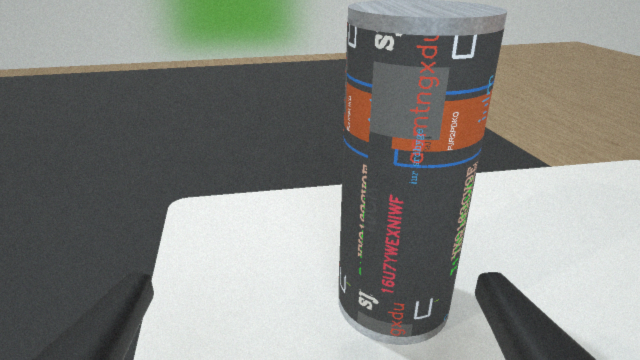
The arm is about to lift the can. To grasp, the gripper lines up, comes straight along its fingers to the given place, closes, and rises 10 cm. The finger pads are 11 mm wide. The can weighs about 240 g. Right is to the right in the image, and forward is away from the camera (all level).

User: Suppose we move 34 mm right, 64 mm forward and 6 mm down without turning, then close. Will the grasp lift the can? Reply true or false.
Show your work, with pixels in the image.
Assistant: Open fingertips: (287, 192) and (505, 193)
Their height above the table: 61 mm
Way in: clear.
The fingers overlap it by 26 mm from their tips.
Width at the pads: 52 mm
Once gripped, the pads press on it head-on.
Weight: about 240 g
Center of mass: (406, 179)
The pads can hold that.
Answer: true
